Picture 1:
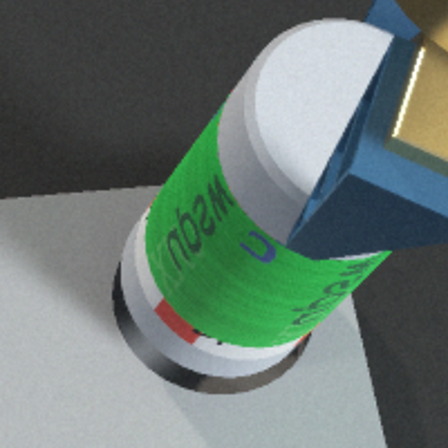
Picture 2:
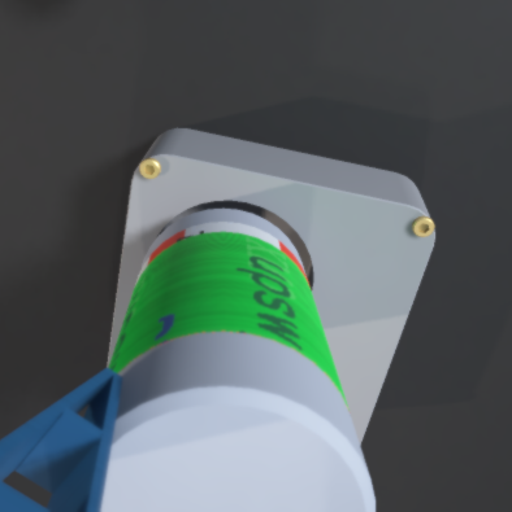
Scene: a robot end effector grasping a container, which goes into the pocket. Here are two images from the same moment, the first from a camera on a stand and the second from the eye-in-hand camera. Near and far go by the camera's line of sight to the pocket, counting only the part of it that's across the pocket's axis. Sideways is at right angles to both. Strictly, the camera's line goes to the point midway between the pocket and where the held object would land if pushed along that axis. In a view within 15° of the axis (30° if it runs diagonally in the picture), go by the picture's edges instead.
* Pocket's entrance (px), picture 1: (213, 301)
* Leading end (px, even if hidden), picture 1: (214, 286)
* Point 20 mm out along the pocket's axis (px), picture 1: (226, 267)
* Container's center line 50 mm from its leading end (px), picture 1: (279, 210)
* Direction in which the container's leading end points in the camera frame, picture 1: [-0.21, 0.38, 0.90]
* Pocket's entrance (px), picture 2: (230, 276)
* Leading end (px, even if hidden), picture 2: (222, 285)
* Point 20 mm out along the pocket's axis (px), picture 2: (223, 310)
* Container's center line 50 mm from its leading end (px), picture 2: (222, 367)
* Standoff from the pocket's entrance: 6 mm
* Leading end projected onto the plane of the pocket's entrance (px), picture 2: (224, 276)
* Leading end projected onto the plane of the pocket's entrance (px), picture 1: (210, 295)
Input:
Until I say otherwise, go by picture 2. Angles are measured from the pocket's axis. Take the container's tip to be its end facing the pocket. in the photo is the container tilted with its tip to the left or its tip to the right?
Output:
left
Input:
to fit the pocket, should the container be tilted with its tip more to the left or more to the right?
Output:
right
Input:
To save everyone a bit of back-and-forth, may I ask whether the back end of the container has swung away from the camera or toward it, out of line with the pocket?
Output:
Toward
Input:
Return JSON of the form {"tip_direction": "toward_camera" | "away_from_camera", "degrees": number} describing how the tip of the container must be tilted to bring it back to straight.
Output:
{"tip_direction": "toward_camera", "degrees": 8.5}
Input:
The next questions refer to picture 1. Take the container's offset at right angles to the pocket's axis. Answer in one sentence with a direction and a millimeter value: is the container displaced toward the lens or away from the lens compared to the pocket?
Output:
It is displaced 1 mm away from the lens.
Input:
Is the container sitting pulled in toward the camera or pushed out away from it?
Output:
Pushed out away from the camera, 1 mm.
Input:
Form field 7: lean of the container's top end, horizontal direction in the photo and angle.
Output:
Right, 9.8°
